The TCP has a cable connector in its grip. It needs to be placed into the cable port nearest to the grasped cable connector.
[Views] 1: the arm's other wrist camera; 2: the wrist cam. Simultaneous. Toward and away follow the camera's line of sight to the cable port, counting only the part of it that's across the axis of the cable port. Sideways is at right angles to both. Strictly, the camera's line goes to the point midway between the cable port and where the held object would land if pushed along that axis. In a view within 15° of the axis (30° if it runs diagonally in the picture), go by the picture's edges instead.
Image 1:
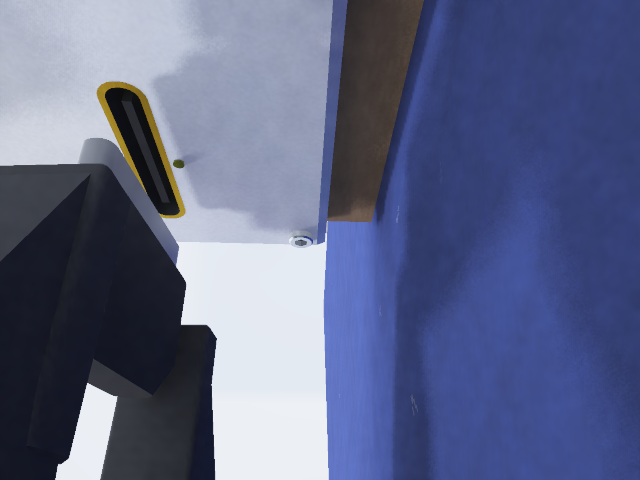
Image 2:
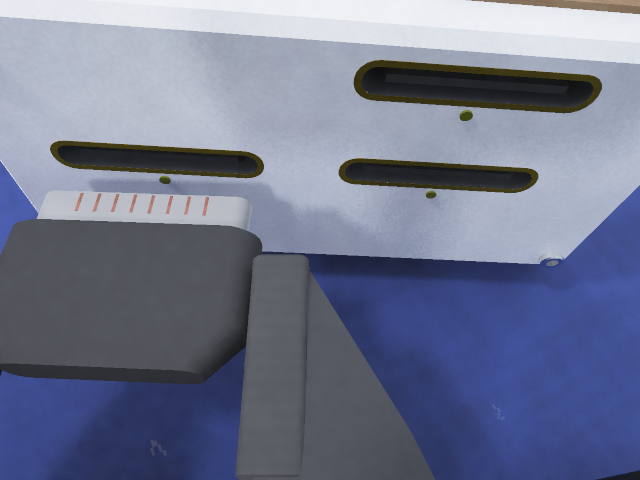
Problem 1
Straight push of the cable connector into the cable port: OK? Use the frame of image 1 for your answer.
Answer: Not yet. Roll the cable connector 5° clockwise, as seen from its rear end. Then slide it straight in.
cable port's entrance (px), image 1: x=148, y=162
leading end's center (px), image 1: x=139, y=203
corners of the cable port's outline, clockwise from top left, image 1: x=100, y=88, x=136, y=89, x=181, y=215, x=156, y=214
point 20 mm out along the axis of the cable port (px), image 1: x=124, y=262
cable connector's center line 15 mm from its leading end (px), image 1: x=121, y=286
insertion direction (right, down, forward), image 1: [0.00, -0.86, 0.51]
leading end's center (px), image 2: x=150, y=201
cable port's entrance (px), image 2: x=159, y=160
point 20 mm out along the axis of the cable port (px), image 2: x=136, y=260
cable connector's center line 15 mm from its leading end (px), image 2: x=127, y=282
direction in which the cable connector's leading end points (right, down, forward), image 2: [0.04, -0.85, 0.52]
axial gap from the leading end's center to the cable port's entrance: 8.8 mm
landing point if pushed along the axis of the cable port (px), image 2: x=159, y=160
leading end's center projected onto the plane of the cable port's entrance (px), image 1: x=148, y=162
